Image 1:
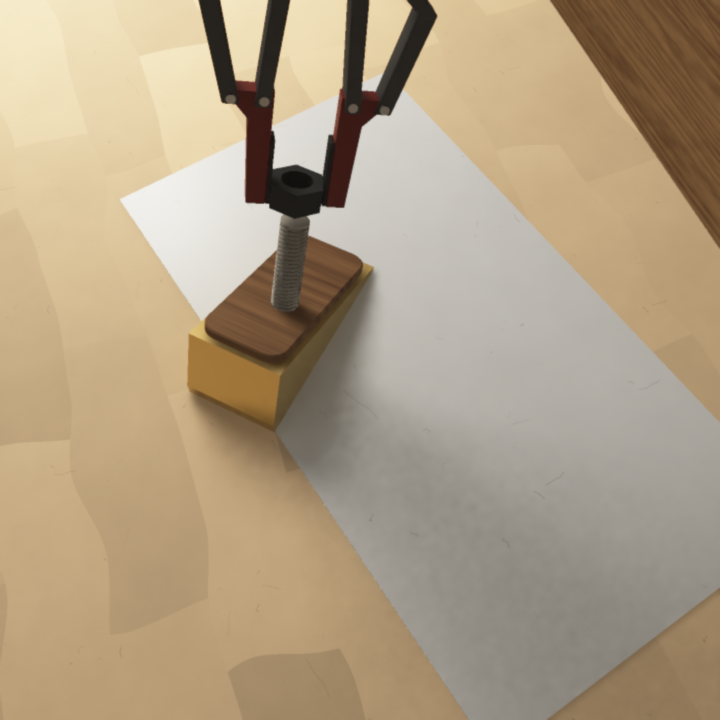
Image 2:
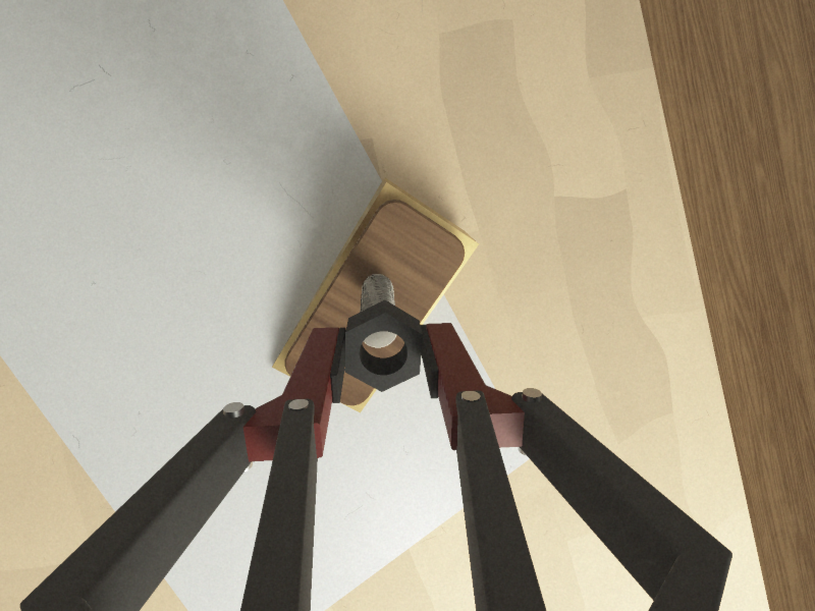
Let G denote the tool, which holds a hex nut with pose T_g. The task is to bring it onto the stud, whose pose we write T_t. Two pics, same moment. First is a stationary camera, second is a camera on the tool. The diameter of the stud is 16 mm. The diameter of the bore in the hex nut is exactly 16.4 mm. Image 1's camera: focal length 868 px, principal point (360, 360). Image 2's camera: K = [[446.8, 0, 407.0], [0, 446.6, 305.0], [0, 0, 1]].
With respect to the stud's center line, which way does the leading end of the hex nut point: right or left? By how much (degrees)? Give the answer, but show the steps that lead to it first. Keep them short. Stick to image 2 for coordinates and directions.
Leading end at (383, 337)
10 mm back along its center line: (383, 349)
If it were straight, that would be at (383, 349)
The difference has a component of 0.3 px left
At about 2.9 px/mm, that's 0.3 / 2.9 = 0.1 mm
Its rear end leans asin(0.1 / 10) = 1° that way, so its leading end points right
Answer: right, 1°

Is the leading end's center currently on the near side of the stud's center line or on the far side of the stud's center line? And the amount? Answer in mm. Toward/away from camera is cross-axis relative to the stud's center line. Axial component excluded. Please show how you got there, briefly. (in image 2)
Image 2: leading end at (383, 337), stud at (378, 330)
Image 1: leading end at (294, 202), stud at (295, 219)
Let g be the gap along the axis, d the offset away from image 2's camera, and s the offset to the right in image 2
s ≈ 1.9 mm
In image 2 it looks 2.8 mm out along the axis: 0.38 g + 0.93 d - 0.01 s = 2.8
In image 1 it looks 8.0 mm out along the axis: 0.83 g + 0.55 d - 0.08 s = 8.0
Solving: g = 10.7 mm, d = -1.3 mm
Answer: near side, 1.3 mm
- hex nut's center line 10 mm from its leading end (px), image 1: (296, 185)
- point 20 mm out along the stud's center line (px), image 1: (299, 186)
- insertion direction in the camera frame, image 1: [-0.15, 0.73, 0.67]
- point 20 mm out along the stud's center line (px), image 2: (378, 352)
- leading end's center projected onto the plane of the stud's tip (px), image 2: (382, 326)
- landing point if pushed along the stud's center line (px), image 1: (291, 220)
